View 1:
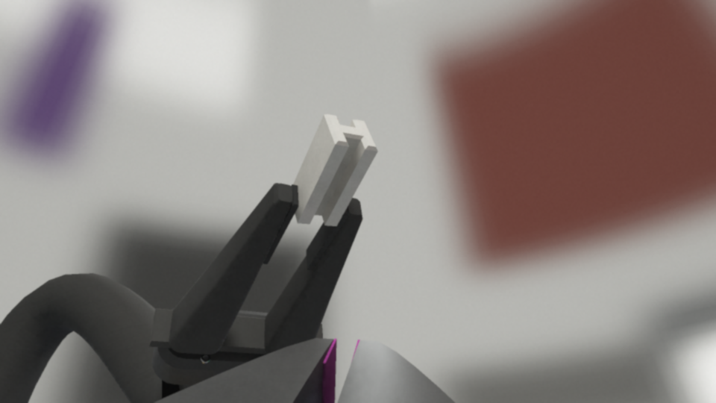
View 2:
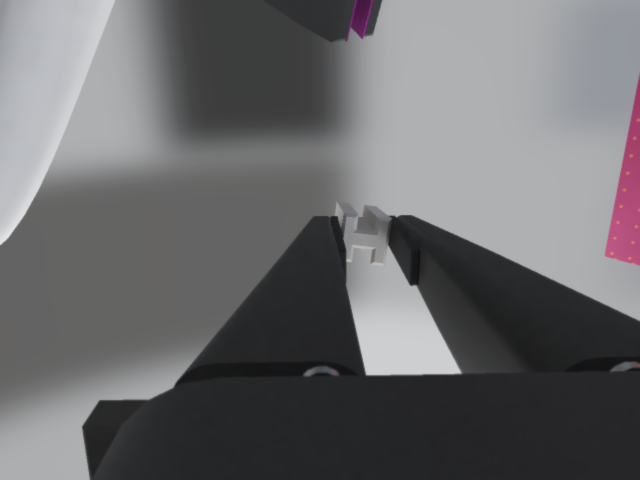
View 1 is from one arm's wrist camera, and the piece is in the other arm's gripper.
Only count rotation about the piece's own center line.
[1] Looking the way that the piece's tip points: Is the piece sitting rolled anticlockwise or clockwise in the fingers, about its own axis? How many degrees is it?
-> 7° clockwise
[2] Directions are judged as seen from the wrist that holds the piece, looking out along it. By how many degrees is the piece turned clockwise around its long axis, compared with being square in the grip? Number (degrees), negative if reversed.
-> 7
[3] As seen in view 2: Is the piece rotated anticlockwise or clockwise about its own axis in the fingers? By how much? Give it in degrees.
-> 7° clockwise
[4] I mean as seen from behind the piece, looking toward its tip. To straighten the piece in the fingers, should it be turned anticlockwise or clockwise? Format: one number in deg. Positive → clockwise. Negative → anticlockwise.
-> -7
